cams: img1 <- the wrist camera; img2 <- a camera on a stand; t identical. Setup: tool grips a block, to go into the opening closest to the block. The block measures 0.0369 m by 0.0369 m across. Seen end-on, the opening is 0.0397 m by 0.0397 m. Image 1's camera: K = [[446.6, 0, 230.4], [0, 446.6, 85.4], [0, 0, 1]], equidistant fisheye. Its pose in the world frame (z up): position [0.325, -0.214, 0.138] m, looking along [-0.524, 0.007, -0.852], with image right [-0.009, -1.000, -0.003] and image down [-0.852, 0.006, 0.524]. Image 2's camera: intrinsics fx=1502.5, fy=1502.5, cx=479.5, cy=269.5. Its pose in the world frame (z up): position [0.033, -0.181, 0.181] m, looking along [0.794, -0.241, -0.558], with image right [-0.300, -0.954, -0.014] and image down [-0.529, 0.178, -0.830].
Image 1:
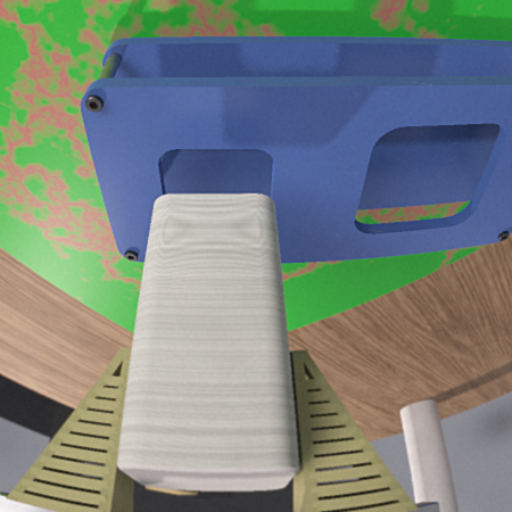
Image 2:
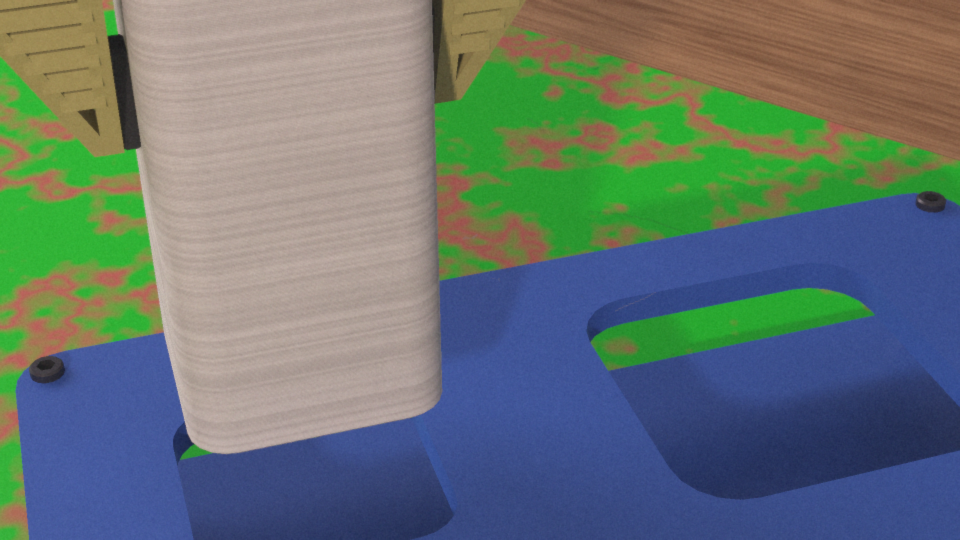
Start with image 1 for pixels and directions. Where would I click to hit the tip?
(215, 231)

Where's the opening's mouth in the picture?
(217, 191)

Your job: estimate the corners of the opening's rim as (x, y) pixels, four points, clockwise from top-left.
(155, 148), (275, 148), (270, 226), (167, 226)

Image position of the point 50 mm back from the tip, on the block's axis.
(212, 376)

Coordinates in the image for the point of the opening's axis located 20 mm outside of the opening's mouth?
(215, 234)

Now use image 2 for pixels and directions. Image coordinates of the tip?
(299, 362)

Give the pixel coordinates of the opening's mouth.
(311, 469)

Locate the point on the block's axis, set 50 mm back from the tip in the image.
(271, 59)

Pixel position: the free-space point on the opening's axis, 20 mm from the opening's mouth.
(301, 368)

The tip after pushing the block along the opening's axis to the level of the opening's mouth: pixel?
(309, 463)

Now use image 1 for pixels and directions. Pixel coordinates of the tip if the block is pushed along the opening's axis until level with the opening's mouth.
(217, 188)

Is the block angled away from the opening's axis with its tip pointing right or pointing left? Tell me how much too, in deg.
0 degrees

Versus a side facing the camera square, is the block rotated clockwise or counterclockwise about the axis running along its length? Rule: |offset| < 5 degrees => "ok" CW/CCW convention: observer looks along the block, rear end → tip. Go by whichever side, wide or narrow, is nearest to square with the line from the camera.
ok

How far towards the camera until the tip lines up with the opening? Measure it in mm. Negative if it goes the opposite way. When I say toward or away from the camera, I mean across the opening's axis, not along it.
-1.4

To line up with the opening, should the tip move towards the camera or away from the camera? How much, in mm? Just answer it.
away, 1.4 mm
